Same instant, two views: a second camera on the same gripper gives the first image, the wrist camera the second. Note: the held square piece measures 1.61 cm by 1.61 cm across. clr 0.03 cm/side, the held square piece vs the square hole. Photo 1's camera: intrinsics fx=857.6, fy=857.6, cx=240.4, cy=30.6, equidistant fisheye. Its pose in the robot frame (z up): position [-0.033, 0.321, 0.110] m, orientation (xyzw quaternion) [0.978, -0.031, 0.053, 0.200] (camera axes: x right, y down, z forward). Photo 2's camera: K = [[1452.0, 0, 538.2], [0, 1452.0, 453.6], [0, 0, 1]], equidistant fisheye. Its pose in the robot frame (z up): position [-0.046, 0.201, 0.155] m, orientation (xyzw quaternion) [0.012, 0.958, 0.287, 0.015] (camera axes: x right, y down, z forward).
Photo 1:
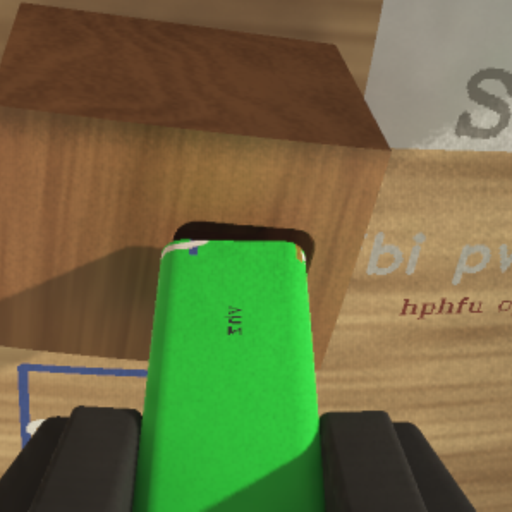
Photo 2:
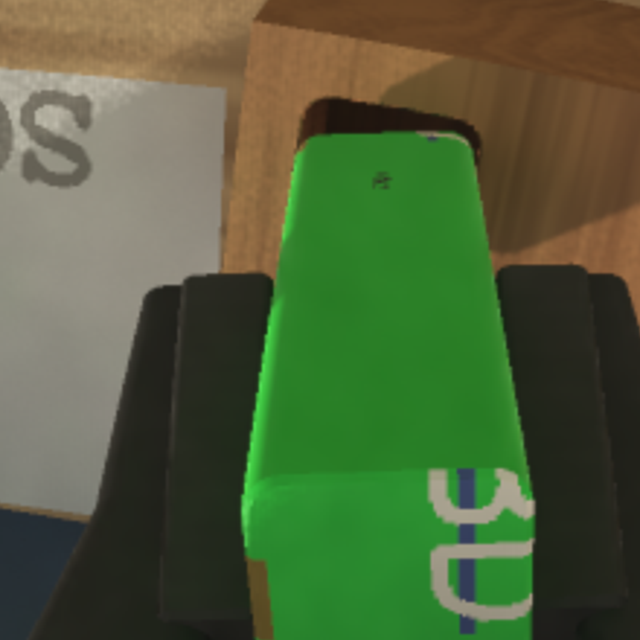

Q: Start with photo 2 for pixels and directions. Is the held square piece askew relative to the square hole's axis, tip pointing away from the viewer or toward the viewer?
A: away
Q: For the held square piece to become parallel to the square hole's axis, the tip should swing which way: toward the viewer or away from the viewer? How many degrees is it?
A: toward, 4.4°
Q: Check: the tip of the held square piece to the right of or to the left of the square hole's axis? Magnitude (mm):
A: right, 0.9 mm
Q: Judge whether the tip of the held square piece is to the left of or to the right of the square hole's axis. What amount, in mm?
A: right, 0.9 mm
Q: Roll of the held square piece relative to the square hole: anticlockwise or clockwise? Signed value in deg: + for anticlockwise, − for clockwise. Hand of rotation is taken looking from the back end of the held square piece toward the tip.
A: 10.1
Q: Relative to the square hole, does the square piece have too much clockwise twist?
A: No.
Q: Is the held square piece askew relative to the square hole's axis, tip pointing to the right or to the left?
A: left
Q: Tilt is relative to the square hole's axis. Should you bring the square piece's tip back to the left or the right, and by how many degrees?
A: The right, 5.8°
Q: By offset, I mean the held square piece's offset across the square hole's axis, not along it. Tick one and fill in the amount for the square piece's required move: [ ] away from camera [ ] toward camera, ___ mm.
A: Toward camera, 0.9 mm
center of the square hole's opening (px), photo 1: [235, 282]
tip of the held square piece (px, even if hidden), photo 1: [232, 291]
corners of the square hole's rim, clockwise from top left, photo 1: [176, 220], [317, 232], [286, 336], [156, 327]
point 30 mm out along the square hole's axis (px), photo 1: [270, 479]
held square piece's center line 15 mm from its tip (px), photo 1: [231, 387]
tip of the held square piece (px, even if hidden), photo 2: [385, 214]
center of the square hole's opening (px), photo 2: [382, 190]
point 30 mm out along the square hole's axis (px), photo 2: [336, 345]
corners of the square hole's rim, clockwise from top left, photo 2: [306, 93], [485, 125], [454, 284], [284, 253]
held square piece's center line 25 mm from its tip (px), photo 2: [386, 332]
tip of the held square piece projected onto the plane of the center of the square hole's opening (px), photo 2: [388, 201]
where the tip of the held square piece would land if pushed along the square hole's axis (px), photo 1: [229, 275]
